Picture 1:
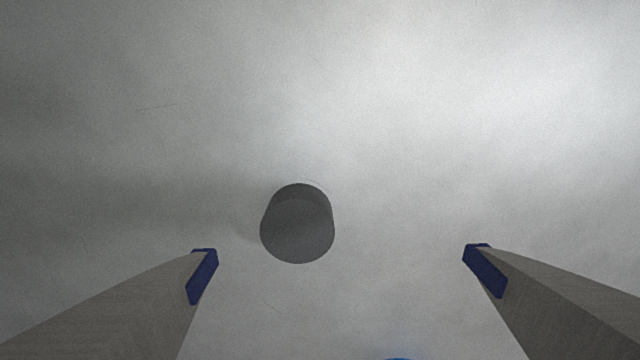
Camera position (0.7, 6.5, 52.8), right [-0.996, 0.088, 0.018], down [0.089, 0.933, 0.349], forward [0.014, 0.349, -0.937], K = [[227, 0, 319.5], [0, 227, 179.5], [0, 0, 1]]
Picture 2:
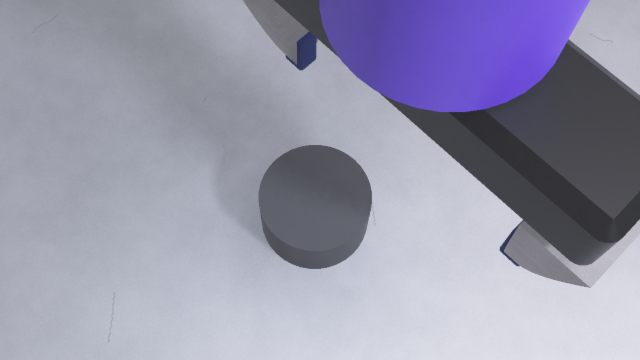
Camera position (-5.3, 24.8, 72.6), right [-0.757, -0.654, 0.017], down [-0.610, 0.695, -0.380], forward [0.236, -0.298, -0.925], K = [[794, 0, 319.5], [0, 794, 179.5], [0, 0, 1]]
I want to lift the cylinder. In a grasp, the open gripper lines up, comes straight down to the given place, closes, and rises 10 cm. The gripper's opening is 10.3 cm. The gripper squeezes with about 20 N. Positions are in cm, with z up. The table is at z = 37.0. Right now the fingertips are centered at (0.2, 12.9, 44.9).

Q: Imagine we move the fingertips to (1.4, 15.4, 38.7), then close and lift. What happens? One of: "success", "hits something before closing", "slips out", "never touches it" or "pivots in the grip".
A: success

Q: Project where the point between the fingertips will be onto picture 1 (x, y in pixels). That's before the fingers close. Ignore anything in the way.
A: (317, 228)

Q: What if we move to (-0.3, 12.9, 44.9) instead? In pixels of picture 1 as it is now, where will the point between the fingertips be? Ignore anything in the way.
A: (353, 253)

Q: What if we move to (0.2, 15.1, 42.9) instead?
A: (339, 263)

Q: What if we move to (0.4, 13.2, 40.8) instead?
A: (331, 213)

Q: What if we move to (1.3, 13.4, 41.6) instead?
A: (315, 225)

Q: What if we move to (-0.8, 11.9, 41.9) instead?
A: (354, 201)

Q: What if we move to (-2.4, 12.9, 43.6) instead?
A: (394, 230)
